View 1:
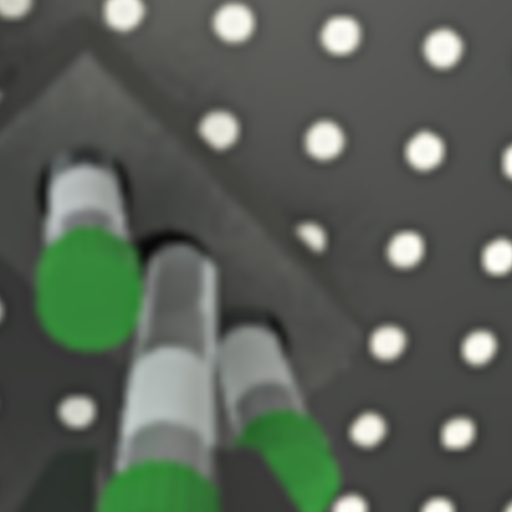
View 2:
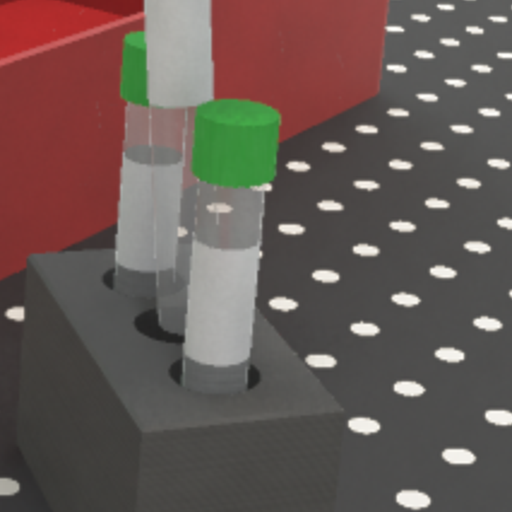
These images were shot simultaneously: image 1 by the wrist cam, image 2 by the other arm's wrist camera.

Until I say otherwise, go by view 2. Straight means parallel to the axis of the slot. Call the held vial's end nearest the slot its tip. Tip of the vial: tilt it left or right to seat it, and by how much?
Left by 7°
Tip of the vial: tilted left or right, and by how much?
Right by 7°
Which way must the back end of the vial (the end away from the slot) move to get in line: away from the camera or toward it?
Toward it
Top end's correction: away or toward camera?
toward
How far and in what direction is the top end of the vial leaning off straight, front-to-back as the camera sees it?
3° away from the camera
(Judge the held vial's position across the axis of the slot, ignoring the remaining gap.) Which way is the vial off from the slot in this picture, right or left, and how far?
Right, 2 mm
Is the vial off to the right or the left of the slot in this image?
The right
